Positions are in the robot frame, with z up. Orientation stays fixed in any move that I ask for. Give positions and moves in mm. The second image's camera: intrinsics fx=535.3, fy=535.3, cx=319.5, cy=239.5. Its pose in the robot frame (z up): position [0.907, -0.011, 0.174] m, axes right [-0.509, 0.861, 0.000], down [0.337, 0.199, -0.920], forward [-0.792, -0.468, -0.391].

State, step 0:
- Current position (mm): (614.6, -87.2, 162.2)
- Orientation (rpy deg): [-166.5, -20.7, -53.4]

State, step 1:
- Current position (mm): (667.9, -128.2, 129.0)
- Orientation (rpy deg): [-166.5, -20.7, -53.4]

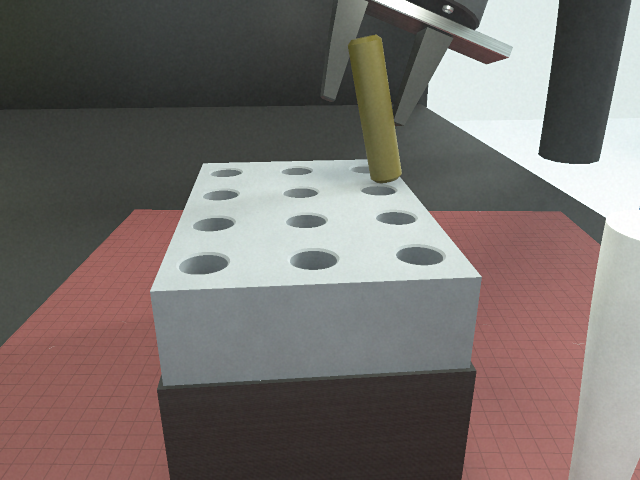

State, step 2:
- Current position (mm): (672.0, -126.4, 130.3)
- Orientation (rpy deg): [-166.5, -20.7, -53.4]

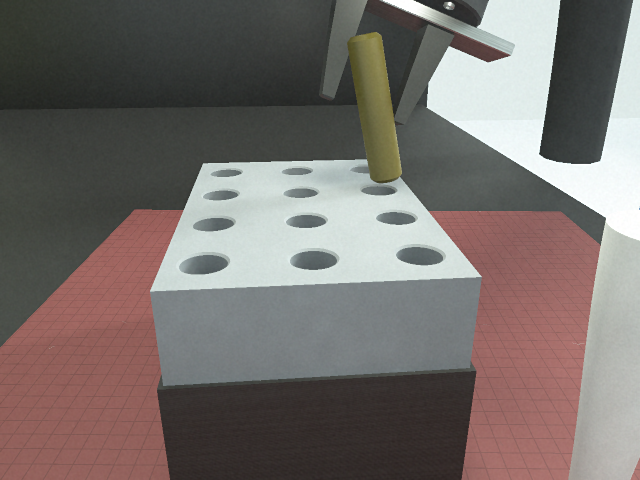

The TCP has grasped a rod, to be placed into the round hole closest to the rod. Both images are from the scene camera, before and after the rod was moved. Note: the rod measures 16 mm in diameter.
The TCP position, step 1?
(667.9, -128.2, 129.0)
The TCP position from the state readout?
(672.0, -126.4, 130.3)
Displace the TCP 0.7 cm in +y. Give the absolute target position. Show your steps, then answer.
Now at (672.0, -126.4, 130.3)
Move by (0.0, 7.0, 0.0)
x: 672.0 + 0.0 = 672.0
y: -126.4 + 7.0 = -119.4
z: 130.3 + 0.0 = 130.3
Answer: (672.0, -119.4, 130.3)
